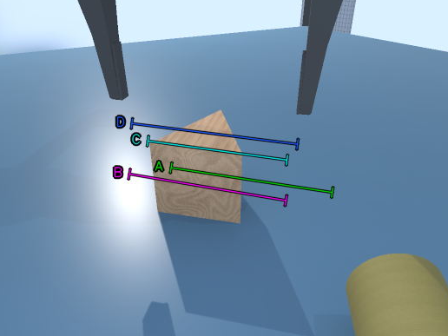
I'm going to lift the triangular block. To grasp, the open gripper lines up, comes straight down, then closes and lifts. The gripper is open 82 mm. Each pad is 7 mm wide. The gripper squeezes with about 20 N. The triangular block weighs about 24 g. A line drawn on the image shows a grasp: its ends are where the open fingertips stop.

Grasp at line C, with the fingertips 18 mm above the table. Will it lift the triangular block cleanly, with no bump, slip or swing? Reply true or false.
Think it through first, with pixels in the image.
Open fingertips: [147, 141] and [286, 160]
Way in: clear.
The fingers overlap it by 20 mm from their tips.
Width at the pads: 11 mm
Once gripped, the pads press on it about 25° from head-on.
Weight: about 24 g
Center of mass: [206, 167], 21 mm horizontally from the middle of where it's gripped
The pads can hold that.
Answer: true
